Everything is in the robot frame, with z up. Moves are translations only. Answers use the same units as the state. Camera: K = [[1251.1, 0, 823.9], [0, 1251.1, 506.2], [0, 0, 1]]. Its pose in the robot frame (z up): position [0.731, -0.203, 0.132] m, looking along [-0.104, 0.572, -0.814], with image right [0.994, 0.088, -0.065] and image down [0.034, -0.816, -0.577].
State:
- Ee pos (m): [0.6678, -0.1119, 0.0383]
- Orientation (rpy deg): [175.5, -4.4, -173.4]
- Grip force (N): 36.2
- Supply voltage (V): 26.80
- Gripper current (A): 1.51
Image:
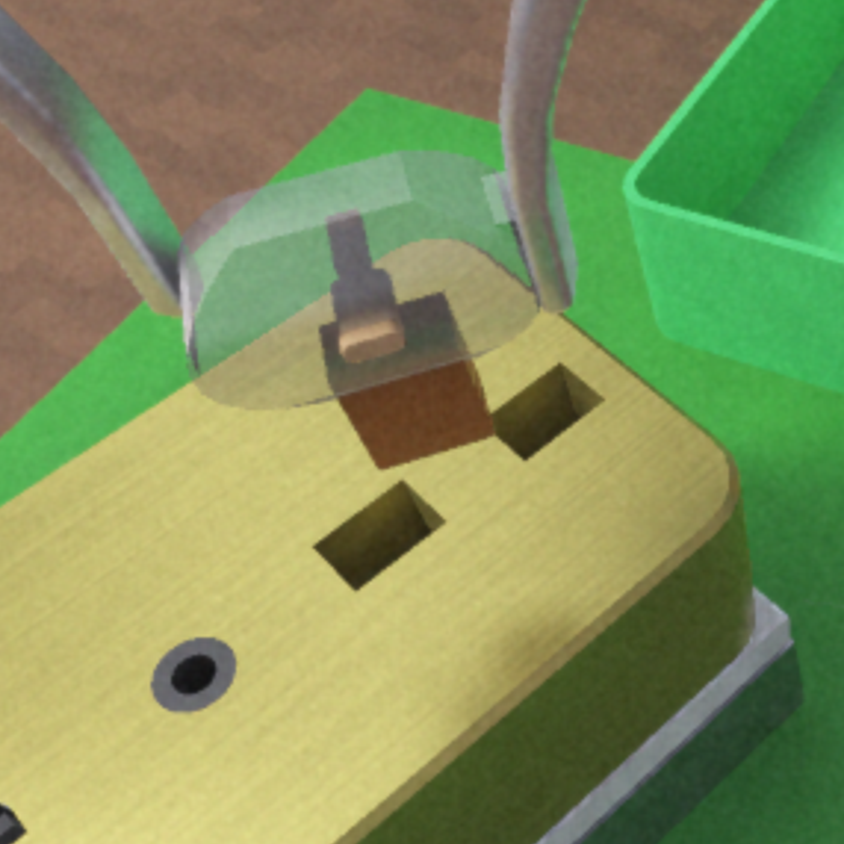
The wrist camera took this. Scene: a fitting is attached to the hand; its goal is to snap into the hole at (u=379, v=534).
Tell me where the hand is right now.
[0.6678, -0.1119, 0.0383]

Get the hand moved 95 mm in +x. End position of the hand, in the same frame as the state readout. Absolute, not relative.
[0.7628, -0.1119, 0.0383]
